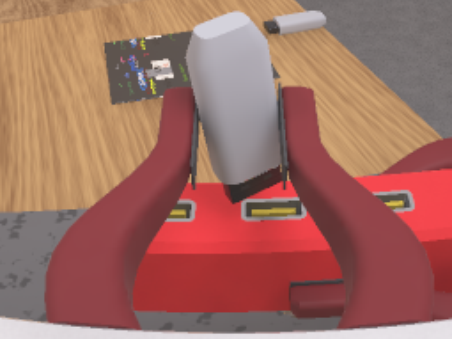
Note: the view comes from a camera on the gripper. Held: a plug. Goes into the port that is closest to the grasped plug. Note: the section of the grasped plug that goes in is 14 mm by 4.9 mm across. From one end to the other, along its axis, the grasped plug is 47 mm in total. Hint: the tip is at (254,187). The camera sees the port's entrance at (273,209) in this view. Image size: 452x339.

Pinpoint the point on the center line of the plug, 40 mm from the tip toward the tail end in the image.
(227,52)
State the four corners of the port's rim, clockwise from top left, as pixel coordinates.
(245,202), (300,200), (302,215), (245,217)
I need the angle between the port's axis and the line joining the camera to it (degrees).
40°
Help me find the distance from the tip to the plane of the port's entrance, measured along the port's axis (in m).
0.009 m
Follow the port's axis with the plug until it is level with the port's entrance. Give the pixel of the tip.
(254,209)
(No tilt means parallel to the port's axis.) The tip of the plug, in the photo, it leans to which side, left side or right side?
right
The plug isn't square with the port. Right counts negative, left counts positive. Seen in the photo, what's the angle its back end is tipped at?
7°
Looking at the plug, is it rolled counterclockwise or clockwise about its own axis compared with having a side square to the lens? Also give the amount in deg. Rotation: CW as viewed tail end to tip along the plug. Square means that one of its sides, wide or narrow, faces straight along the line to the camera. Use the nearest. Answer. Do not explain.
counterclockwise, 20°
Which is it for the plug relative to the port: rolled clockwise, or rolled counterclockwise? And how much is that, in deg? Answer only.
counterclockwise, 27°
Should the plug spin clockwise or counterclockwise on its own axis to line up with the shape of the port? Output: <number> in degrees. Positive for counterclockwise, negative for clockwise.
-27
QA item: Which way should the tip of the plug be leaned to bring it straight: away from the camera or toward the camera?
The tip should be leaned 5° away from the camera.
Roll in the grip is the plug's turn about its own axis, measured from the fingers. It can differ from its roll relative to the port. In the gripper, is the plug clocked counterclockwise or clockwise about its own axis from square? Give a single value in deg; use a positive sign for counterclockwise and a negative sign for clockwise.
27
